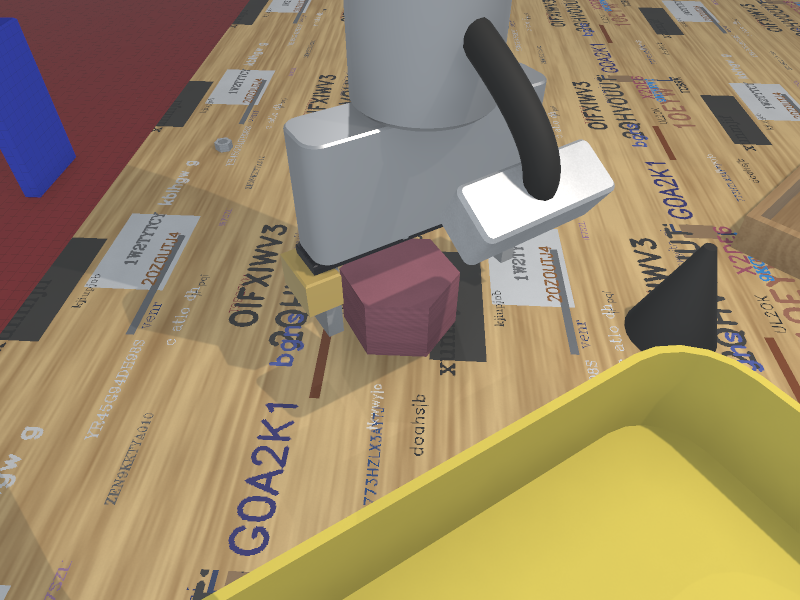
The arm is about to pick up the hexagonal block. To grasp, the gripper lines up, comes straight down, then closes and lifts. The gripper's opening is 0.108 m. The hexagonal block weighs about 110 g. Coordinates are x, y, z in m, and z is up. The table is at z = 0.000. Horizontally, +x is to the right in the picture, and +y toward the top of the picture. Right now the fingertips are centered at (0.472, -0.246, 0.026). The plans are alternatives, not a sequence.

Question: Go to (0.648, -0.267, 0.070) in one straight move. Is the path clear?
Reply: No.

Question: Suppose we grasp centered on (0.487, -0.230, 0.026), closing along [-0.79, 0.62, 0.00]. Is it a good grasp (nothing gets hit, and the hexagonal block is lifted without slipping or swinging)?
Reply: No

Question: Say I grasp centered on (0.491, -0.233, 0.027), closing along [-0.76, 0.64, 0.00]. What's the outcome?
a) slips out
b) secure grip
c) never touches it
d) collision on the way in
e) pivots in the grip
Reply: a

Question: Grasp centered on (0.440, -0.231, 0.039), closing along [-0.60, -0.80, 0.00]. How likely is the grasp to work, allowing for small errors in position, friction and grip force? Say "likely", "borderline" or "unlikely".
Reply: borderline

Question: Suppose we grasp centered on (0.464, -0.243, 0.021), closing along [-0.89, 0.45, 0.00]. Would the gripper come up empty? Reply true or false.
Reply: false

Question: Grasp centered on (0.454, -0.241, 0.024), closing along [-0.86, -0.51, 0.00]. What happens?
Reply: It's held firmly, and lifts cleanly.

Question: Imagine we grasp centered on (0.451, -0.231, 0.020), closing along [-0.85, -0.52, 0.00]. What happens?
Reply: It's held firmly, and lifts cleanly.
